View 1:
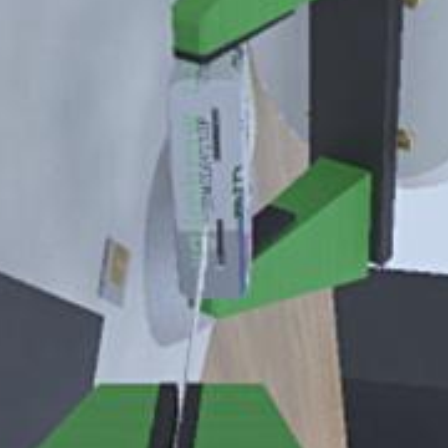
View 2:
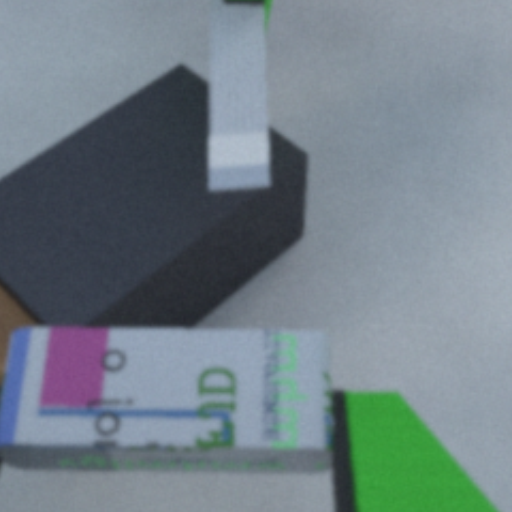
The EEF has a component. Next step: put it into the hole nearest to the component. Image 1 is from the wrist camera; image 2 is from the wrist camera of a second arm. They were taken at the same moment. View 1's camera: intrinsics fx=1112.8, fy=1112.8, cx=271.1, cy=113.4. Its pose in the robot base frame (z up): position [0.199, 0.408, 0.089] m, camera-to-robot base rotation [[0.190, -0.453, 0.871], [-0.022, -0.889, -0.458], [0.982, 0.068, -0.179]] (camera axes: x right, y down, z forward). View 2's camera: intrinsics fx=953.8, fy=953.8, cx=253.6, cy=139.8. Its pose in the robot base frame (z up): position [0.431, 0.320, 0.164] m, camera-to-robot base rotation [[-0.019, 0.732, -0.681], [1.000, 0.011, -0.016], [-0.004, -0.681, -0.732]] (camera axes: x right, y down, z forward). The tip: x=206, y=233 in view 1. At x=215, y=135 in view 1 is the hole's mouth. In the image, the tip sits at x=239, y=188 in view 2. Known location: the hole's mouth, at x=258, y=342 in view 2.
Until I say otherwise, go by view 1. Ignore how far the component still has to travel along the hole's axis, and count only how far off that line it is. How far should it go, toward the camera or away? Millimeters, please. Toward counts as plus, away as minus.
+3.2 mm
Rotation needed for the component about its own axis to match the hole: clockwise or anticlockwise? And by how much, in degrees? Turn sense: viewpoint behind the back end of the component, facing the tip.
Anticlockwise, 6°
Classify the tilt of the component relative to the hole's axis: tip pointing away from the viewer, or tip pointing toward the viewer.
Toward
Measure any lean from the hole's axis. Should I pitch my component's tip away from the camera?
Yes.
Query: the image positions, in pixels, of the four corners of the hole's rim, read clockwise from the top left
x=210, y=109, x=217, y=109, x=219, y=161, x=212, y=161
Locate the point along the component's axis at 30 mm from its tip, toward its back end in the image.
x=188, y=370
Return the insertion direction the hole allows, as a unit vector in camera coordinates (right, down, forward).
[0.03, -0.46, 0.89]
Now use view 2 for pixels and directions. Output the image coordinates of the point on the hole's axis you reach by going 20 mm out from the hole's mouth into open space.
x=260, y=217
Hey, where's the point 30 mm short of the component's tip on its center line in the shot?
x=237, y=38
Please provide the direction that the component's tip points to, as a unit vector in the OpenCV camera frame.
[0.02, 0.83, -0.55]
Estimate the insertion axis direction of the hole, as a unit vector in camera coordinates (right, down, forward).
[-0.02, 0.83, -0.55]
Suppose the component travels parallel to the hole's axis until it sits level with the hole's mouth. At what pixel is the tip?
x=234, y=341
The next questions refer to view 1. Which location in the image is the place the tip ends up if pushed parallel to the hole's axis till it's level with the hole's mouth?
x=217, y=152
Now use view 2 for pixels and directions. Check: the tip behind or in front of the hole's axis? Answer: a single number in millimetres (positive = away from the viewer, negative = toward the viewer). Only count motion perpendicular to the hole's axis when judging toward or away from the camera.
-0.2
